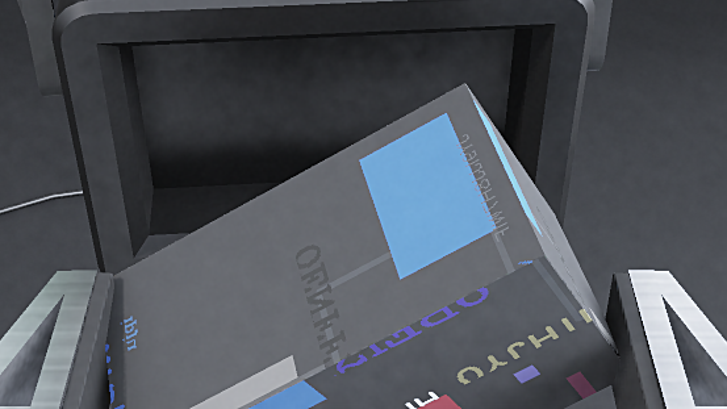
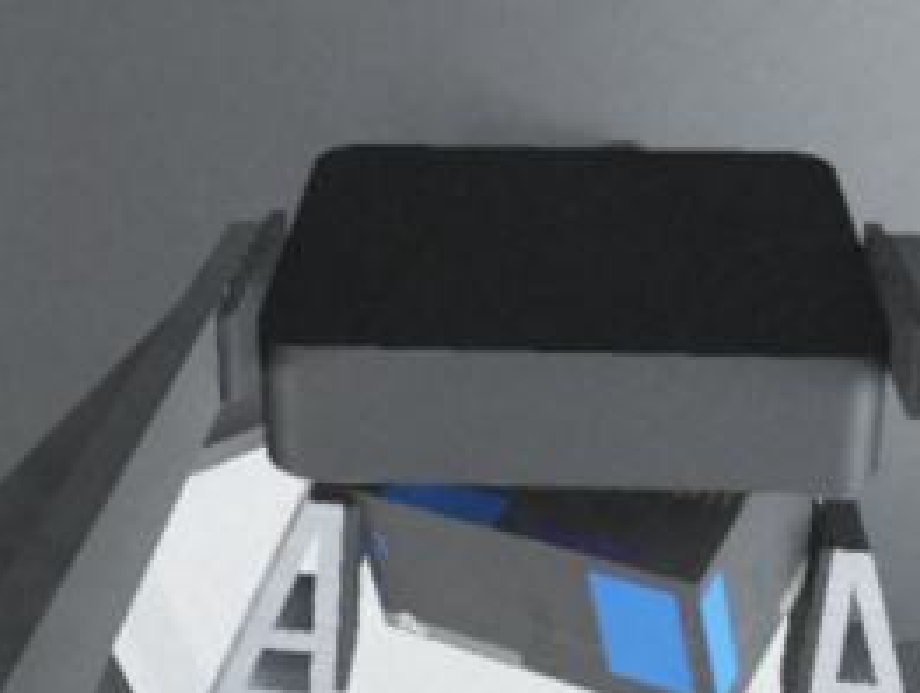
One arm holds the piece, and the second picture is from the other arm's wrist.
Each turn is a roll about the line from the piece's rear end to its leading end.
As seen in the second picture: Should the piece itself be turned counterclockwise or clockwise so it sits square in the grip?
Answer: Counterclockwise
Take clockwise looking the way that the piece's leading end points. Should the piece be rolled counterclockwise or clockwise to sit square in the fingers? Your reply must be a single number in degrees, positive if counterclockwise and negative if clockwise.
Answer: -27
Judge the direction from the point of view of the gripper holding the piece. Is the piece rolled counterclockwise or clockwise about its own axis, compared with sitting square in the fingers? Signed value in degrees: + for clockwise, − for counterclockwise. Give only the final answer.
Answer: -27
